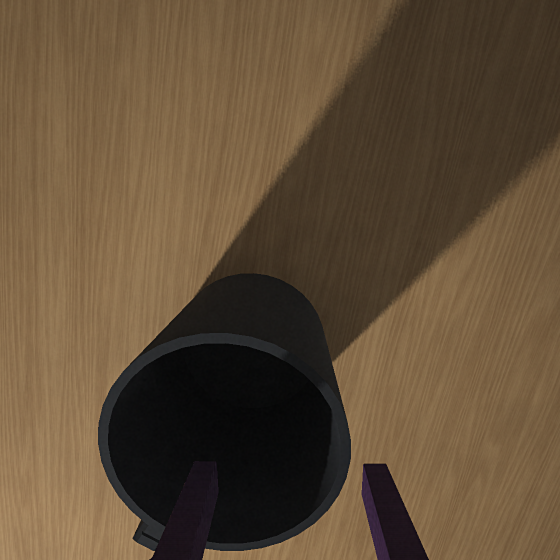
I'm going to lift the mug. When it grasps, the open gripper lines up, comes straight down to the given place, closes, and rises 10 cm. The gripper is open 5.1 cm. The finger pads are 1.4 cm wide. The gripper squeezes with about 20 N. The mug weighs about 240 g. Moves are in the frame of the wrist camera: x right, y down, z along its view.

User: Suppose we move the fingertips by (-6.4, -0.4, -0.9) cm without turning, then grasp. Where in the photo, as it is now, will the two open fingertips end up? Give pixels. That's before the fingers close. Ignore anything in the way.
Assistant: (18, 481) and (172, 483)

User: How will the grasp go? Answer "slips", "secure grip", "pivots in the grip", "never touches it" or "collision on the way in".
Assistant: never touches it

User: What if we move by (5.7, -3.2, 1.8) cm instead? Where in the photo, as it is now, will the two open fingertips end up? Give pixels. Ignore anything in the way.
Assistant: (366, 372) and (493, 373)
